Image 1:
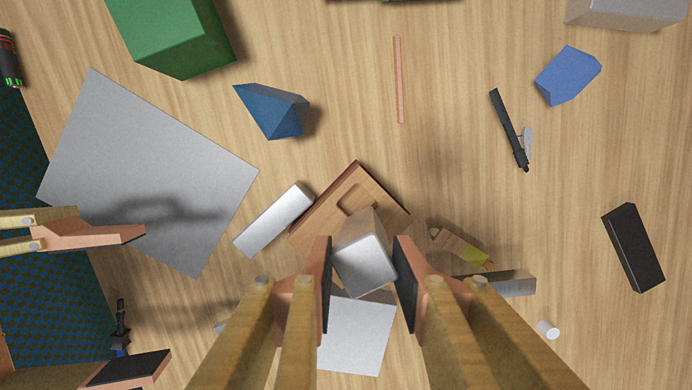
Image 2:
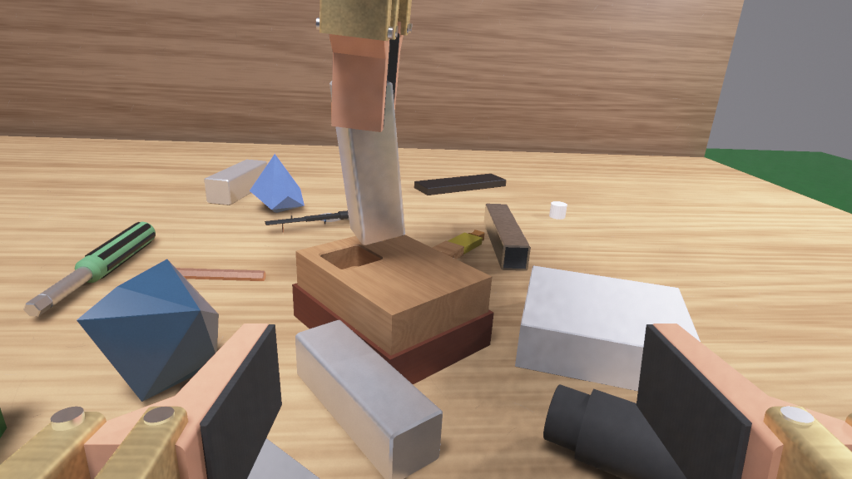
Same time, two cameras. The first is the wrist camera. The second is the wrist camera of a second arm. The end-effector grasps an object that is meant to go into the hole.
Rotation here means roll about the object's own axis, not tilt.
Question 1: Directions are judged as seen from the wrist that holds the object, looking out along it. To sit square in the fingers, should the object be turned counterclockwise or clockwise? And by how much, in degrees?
Clockwise, 28°

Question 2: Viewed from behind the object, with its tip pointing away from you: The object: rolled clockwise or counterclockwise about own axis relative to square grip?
Counterclockwise

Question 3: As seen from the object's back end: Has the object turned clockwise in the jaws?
No

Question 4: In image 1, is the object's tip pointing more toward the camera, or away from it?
Away

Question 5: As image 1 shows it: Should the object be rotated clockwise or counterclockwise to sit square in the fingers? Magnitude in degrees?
Clockwise, 28°
